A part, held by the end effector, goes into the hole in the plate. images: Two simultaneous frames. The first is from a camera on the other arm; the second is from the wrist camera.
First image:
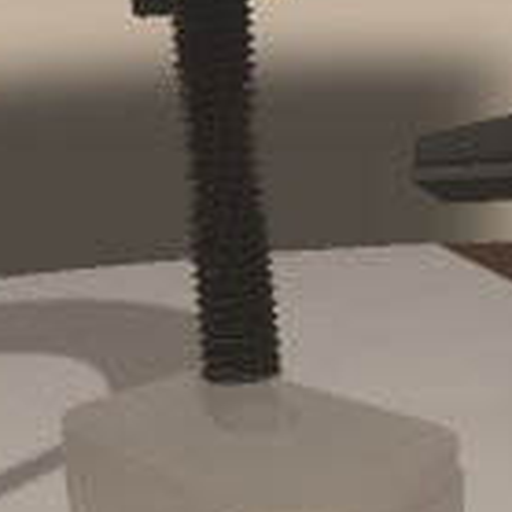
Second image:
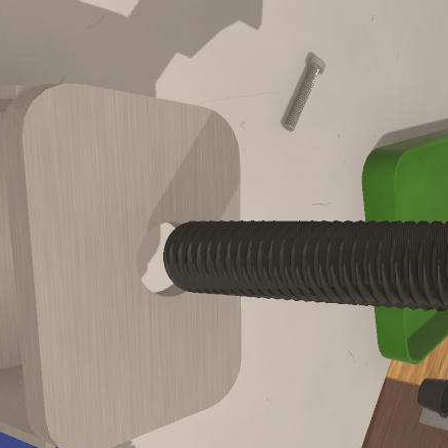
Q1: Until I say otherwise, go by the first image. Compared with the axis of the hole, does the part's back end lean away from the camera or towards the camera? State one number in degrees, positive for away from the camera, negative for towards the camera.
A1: 5
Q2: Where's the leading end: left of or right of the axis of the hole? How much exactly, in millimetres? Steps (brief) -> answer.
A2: Leading end at [242, 375], hole at [257, 417]
Gap along the axis ≈ 10.8 mm
Pushed straight in, it lands at [245, 417]
Its miss has a component of 12.3 px left
Scale that way ≈ 4.1 px/mm
Offset = 12.3 / 4.1 = 3.0 mm
Answer: 3.0 mm left
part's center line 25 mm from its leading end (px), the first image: [232, 271]
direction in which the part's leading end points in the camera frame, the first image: [0.07, 0.94, 0.33]
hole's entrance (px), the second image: [172, 259]
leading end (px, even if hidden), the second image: [193, 257]
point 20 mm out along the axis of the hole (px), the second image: [224, 268]
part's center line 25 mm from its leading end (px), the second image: [264, 259]
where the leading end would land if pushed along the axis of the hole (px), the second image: [165, 252]
